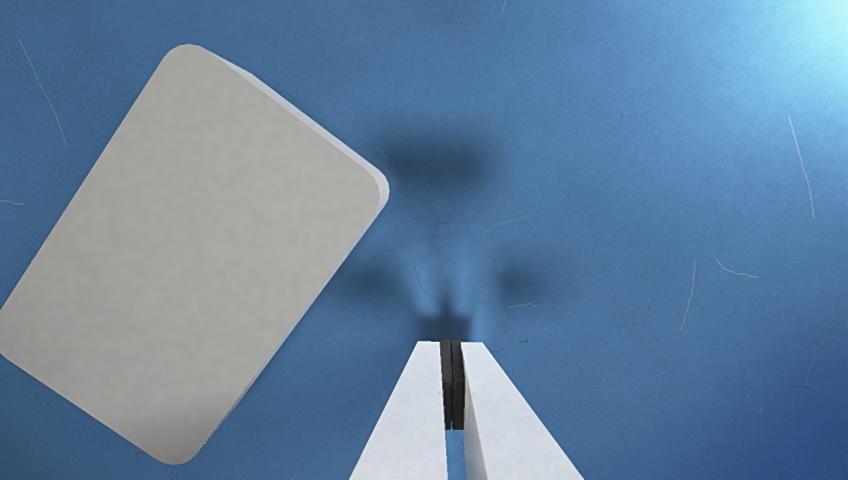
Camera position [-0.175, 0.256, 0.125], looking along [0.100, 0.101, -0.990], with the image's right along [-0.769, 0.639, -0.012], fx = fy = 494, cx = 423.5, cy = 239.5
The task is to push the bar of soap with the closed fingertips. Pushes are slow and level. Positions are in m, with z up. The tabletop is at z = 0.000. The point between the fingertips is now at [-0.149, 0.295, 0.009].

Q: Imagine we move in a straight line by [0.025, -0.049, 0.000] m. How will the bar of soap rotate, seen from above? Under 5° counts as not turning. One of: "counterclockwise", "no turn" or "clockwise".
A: no turn

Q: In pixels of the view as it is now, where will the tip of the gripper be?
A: [238, 272]
